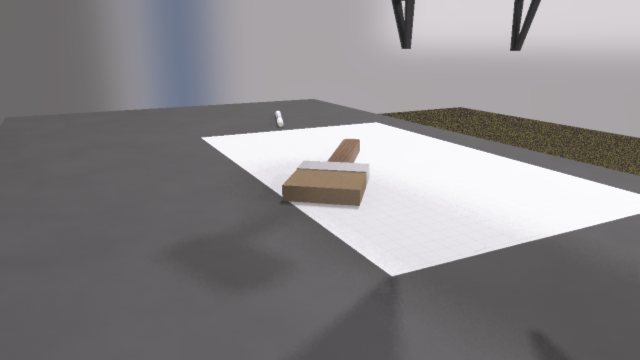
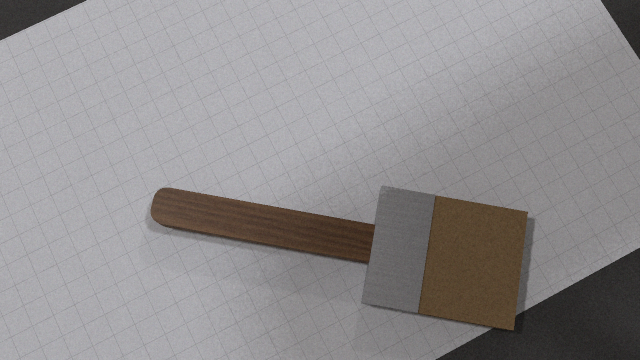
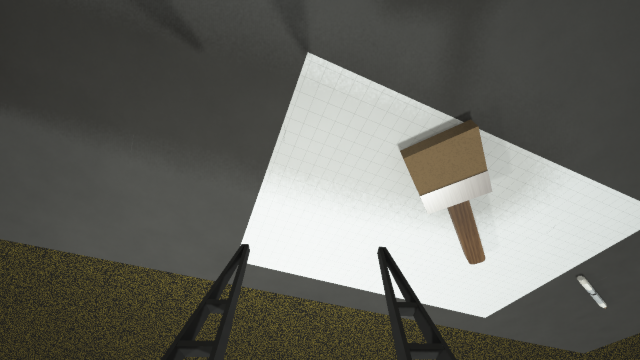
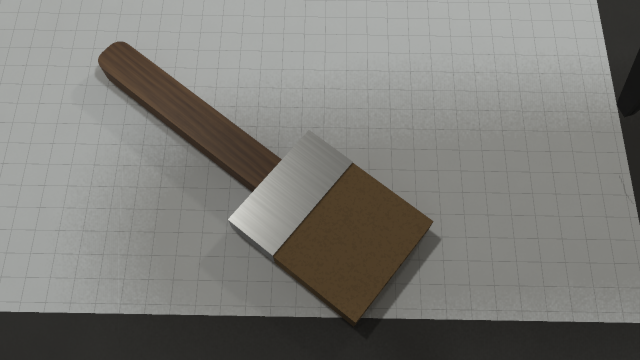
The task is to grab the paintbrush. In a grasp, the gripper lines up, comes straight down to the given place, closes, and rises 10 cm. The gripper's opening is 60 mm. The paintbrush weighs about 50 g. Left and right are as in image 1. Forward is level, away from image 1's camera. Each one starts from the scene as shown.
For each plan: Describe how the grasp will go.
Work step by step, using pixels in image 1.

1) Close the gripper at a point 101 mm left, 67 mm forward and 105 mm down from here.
Open fingertips: [255, 187] and [311, 204]
Their height above the table: 3 mm
Way in: clear.
The fingers overlap it by 9 mm from their tips.
They meet a corner or a slope.
That's too steep for friction to hold.
Answer: It slips out as the fingers close.

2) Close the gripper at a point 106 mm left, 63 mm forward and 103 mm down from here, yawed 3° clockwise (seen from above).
Open fingertips: [249, 186] and [302, 204]
Their height above the table: 5 mm
Way in: clear.
Between the pads: nothing. They close 2 mm to the side of it.
Answer: The fingers miss it, and close on air.
